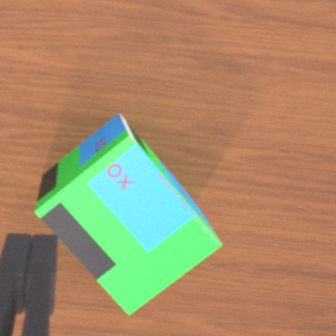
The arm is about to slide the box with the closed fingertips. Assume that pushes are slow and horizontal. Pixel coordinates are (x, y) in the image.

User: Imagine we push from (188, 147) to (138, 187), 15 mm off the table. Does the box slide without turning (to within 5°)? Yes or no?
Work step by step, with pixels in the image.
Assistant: In the image, it goes mostly left.
The center of mass is at (123, 206). Projected to the push's height, it's at (121, 199).
The push's line passes through the center of mass.
Pushing left, through the center of mass, slides it with almost no turn.
Answer: Yes
